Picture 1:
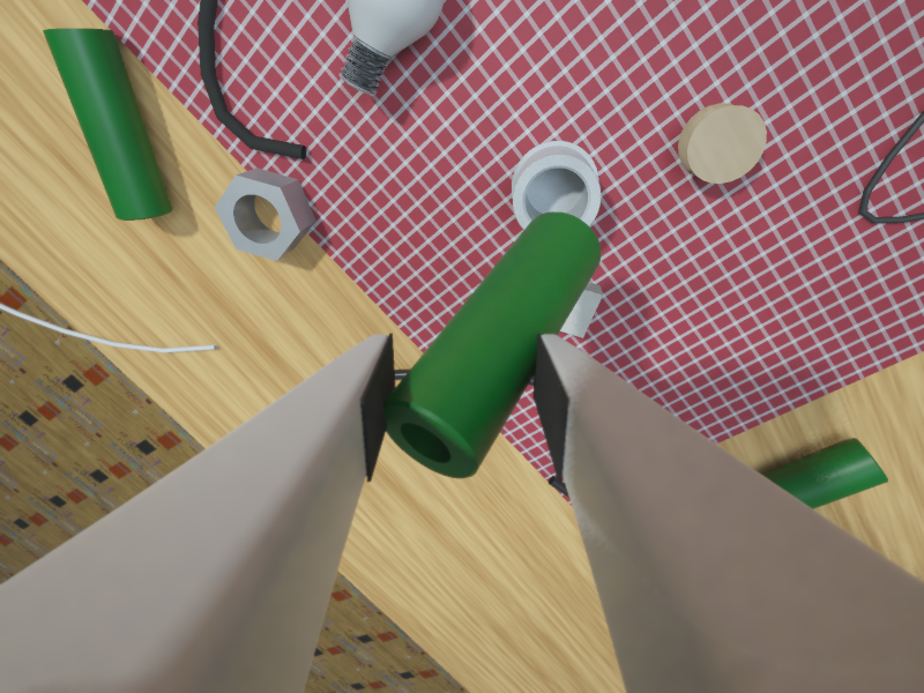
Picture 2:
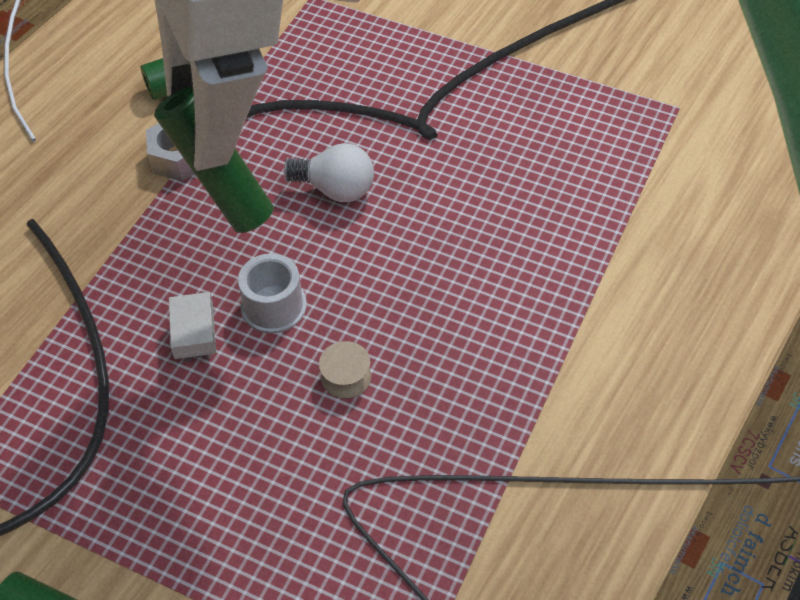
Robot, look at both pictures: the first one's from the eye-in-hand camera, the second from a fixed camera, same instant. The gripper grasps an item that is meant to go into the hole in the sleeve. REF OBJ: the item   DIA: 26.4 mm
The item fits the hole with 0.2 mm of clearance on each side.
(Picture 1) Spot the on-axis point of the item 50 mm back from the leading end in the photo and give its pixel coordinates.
[490, 349]
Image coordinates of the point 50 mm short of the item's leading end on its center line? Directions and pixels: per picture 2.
[206, 149]
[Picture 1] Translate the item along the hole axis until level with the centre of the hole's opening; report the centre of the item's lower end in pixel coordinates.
[555, 205]
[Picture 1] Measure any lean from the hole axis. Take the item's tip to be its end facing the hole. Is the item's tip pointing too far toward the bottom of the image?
No
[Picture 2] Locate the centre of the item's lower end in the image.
[253, 217]
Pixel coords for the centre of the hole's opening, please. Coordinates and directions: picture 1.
[556, 200]
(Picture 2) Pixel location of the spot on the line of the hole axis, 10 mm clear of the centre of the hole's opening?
[266, 267]
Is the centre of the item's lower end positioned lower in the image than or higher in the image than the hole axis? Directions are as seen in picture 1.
lower
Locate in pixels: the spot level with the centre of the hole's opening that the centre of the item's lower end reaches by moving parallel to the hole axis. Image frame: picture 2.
[265, 278]
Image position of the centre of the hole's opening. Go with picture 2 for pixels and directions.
[268, 277]
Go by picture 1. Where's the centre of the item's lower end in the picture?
[561, 248]
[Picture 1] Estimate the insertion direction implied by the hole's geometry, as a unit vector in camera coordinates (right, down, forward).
[0.14, -0.48, 0.86]
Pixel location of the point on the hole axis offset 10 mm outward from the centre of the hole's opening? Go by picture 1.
[557, 206]
